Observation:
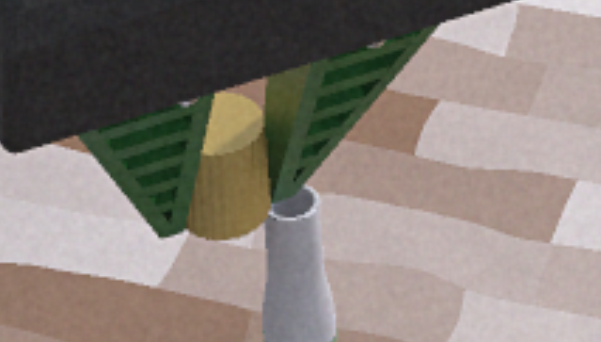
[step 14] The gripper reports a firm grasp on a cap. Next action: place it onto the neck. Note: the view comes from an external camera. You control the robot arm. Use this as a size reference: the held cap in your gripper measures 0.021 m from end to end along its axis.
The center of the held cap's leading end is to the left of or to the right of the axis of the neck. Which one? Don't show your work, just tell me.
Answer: Left
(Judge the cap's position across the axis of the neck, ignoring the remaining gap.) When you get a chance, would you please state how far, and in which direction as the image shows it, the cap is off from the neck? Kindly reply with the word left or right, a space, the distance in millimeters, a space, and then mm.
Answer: left 13 mm
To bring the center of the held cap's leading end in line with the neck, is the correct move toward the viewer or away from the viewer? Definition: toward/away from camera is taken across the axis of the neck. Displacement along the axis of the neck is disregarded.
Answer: Away
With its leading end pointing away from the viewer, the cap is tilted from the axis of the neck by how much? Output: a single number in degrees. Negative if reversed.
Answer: 0
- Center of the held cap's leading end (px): (223, 208)
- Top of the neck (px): (291, 201)
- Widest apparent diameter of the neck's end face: 57 px
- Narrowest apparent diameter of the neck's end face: 39 px
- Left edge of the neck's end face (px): (262, 203)
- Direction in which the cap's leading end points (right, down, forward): [0.02, 0.85, 0.53]
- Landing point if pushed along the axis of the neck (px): (225, 233)
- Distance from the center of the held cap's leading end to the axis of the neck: 15 mm
